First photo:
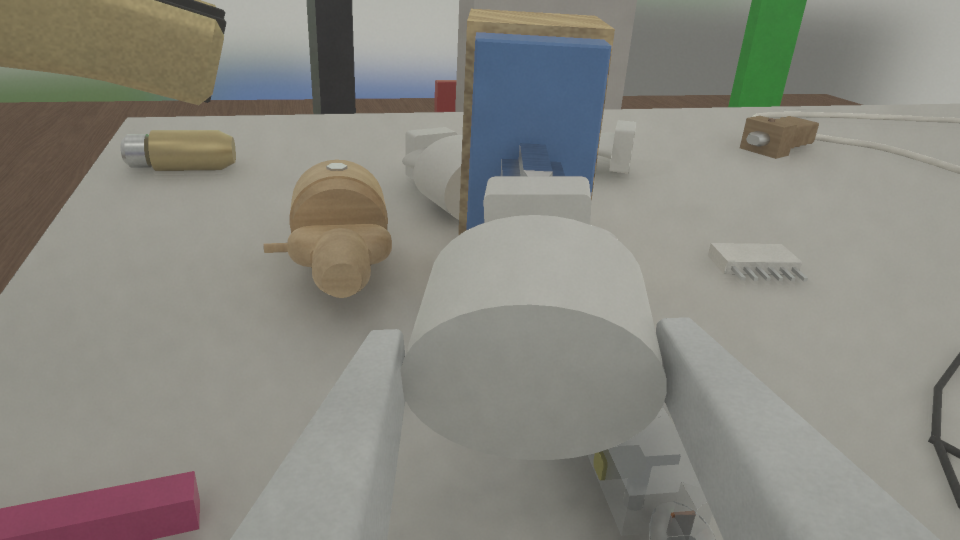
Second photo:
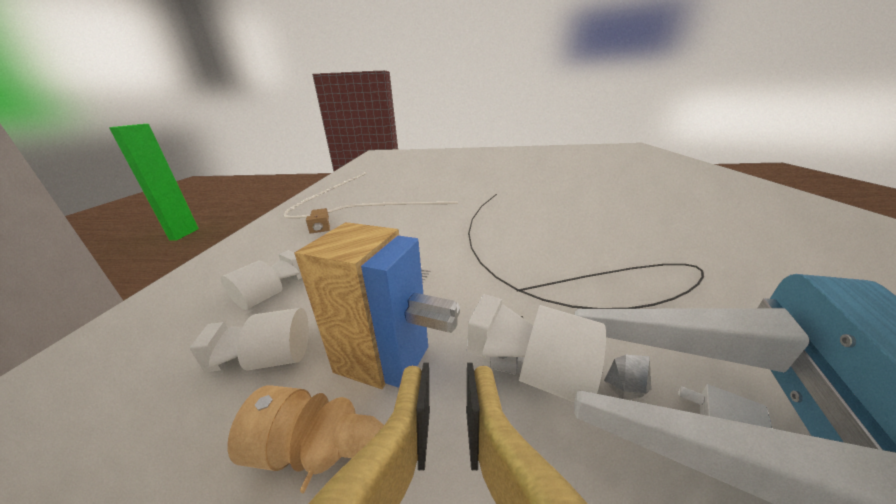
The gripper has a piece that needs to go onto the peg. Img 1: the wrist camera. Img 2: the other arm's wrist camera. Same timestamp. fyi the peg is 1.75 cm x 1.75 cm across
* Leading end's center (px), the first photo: (537, 221)
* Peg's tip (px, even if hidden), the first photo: (535, 205)
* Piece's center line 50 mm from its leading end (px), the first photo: (532, 345)
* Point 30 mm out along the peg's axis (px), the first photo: (543, 254)
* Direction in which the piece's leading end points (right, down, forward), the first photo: [0.10, -0.51, 0.86]
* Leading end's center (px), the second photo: (475, 322)
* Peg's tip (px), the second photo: (456, 317)
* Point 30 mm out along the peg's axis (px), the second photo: (509, 329)
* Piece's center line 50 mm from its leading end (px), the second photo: (570, 354)
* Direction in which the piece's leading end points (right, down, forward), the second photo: [-0.91, -0.24, 0.35]
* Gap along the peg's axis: 0.0112 m
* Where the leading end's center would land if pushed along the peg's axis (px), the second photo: (456, 317)
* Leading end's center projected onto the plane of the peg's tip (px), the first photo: (535, 205)

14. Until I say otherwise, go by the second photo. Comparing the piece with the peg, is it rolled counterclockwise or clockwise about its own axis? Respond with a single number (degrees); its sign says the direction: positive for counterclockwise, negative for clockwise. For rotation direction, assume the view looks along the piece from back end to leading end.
5

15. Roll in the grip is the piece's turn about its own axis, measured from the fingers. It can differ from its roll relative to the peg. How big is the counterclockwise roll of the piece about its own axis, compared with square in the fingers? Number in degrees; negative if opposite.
0

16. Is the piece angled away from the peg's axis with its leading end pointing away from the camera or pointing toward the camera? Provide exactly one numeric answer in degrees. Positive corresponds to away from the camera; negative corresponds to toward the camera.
0

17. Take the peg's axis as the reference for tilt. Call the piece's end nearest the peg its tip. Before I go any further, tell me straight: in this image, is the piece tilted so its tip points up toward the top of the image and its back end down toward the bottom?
Yes

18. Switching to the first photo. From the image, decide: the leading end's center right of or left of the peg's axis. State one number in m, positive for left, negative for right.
0.0001

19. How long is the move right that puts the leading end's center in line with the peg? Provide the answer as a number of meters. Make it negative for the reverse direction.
0.0001
